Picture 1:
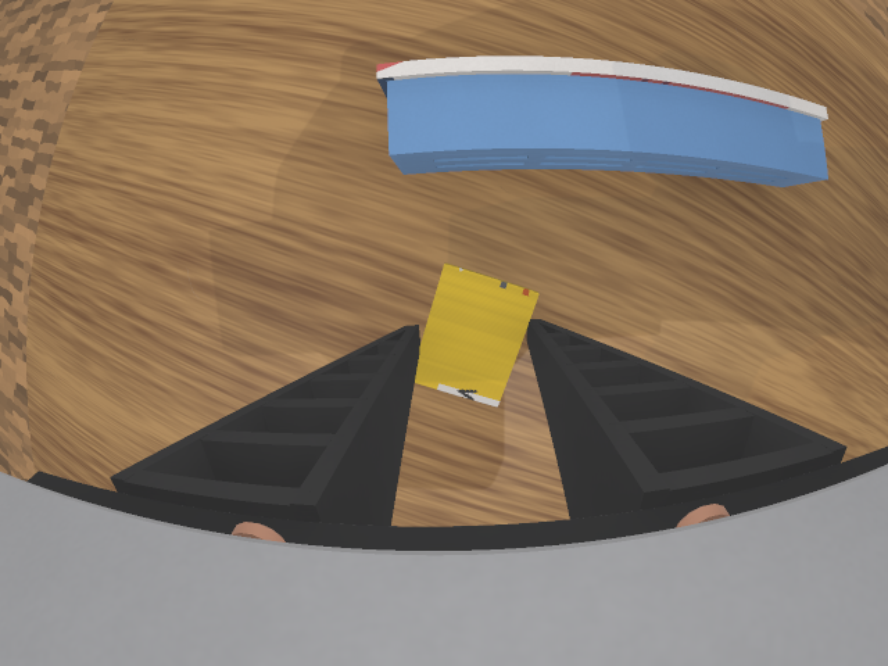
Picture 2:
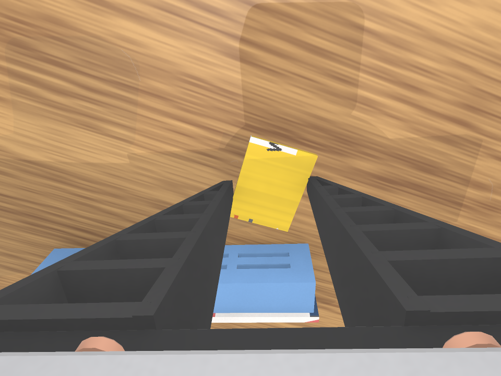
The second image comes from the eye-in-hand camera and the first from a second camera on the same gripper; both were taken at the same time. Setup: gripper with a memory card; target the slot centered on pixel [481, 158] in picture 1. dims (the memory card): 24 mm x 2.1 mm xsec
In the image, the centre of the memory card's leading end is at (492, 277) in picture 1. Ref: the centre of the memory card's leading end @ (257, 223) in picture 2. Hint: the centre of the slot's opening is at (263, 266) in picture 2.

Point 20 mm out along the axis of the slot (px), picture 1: (485, 233)
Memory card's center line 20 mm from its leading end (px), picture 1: (467, 352)
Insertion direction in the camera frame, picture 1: [-0.05, -0.98, -0.17]
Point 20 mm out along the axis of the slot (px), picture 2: (261, 232)
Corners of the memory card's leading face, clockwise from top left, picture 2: (227, 213), (287, 229), (287, 232), (227, 216)
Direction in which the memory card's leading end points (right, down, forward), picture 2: [-0.28, 0.88, 0.39]
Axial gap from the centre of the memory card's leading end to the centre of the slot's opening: 31.2 mm
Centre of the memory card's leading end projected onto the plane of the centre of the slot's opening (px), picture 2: (261, 279)
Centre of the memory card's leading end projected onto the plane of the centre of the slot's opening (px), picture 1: (485, 151)
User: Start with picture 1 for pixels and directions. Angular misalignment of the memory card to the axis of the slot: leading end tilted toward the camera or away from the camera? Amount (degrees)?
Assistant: Toward, 6°
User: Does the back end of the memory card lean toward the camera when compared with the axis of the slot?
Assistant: No
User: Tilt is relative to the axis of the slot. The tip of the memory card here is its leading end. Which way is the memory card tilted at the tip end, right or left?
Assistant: Right
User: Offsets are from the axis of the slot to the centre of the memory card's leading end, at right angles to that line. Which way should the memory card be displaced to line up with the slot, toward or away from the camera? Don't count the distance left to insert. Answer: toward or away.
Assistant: away
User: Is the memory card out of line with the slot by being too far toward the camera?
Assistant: Yes
